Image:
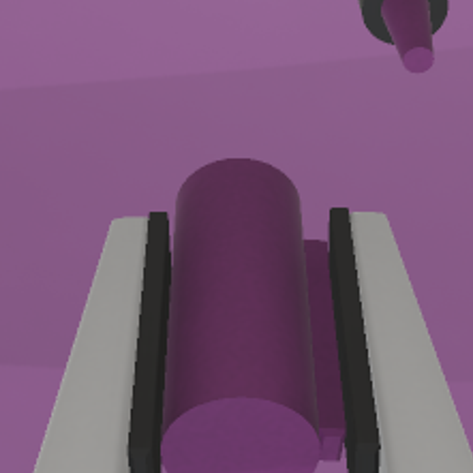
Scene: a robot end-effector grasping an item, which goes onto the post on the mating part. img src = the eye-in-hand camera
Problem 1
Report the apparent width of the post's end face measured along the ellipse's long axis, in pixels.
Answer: 31 px
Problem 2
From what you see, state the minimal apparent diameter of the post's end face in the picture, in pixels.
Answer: 26 px
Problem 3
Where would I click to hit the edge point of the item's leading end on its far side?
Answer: x=246, y=253
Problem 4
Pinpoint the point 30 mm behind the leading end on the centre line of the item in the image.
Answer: x=240, y=418
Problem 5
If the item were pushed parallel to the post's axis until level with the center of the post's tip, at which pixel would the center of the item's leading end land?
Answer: x=238, y=198
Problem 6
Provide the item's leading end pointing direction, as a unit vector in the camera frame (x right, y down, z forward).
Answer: [-0.01, -0.52, 0.86]
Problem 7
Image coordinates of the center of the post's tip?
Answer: x=418, y=60
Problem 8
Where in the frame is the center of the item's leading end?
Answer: x=238, y=206
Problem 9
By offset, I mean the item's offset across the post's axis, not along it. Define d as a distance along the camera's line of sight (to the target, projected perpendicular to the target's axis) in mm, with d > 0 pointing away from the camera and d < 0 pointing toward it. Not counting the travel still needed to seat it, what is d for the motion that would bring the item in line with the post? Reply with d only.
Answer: -16.0
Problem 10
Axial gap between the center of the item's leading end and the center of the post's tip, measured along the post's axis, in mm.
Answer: 1.3 mm
